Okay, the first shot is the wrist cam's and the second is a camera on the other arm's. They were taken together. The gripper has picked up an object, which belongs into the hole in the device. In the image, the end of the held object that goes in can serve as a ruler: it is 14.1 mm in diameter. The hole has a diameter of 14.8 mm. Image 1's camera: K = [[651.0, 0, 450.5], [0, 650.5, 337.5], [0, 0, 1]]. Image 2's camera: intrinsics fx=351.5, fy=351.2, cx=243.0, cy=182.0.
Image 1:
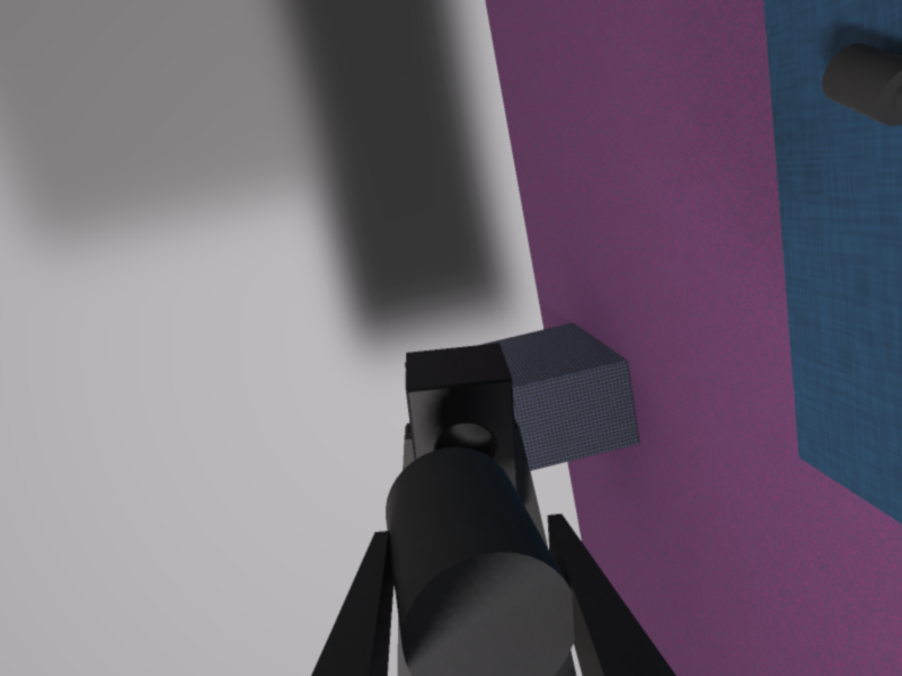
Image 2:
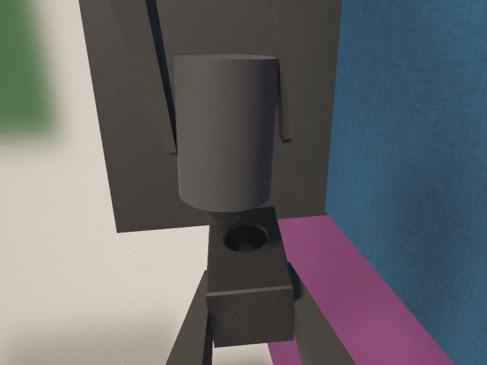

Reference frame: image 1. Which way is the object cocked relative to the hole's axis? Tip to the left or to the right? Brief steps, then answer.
Tip at (444,488)
30 mm back along its center line: (468,561)
If it were straight, that would be at (452,579)
The difference has a component of 17.8 px to the right
At about 5.3 px/mm, that's 17.8 / 5.3 = 3.4 mm
Its back end leans asin(3.4 / 30) = 7° that way, so its tip points to the left
So: Left
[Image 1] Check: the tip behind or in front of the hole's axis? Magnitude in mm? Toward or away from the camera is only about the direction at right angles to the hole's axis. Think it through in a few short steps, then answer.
Image 1: tip at (444,488), hole at (466,451)
Image 2: tip at (224,218), hole at (245,236)
Let g be the gap along the axis, d the offset away from image 1's camera, and s the offset to the right in image 1
s ≈ -6.2 mm
In image 1 it looks 7.6 mm out along the axis: 0.52 g + 0.85 d + 0.03 s = 7.6
In image 2 it looks 6.6 mm out along the axis: 0.79 g - 0.61 d + 0.02 s = 6.6
Solving: g = 10.6 mm, d = 2.7 mm
So: Behind, 2.7 mm
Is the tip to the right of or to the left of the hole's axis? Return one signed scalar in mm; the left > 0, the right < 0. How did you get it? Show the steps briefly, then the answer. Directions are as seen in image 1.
Tip at (444,488), hole at (466,451)
Gap along the axis ≈ 10.6 mm
Pushed straight in, it lands at (442,463)
Its miss has a component of 25.3 px to the left
Scale that way ≈ 4.05 px/mm
Offset = 25.3 / 4.05 = 6.2 mm
So: +6.2
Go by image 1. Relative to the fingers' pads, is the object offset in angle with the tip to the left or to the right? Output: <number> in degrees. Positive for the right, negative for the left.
-8
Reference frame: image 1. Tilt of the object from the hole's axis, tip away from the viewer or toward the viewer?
Away
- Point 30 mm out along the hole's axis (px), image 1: (478,528)
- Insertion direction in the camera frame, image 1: [-0.06, -0.36, 0.93]
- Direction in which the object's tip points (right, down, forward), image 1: [-0.16, -0.24, 0.96]
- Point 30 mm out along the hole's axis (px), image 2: (238,158)
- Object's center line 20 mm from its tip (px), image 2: (225,159)
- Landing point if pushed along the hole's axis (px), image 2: (227,243)
